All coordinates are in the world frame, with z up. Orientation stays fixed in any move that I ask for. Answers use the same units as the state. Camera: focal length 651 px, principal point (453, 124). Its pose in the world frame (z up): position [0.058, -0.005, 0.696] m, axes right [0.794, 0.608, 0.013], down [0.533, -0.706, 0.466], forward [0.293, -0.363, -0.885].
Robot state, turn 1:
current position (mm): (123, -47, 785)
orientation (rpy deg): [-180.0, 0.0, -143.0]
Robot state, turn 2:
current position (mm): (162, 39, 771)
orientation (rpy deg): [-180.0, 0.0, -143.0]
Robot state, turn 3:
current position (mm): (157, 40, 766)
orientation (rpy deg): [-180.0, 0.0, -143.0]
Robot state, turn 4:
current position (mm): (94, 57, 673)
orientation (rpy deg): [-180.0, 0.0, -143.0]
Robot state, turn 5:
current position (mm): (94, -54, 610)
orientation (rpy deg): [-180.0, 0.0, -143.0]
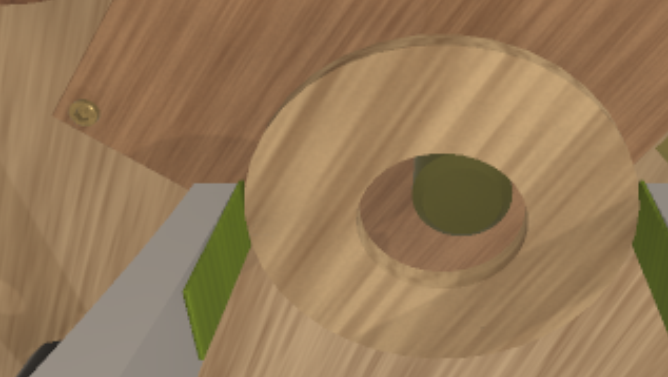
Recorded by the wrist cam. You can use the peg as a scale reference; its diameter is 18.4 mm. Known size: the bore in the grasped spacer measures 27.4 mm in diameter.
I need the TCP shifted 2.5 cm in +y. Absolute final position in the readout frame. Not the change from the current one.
(94, -29, 610)
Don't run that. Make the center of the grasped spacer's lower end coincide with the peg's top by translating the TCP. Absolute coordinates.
(99, -55, 602)
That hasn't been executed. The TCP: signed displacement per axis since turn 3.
(-63, -94, -156)
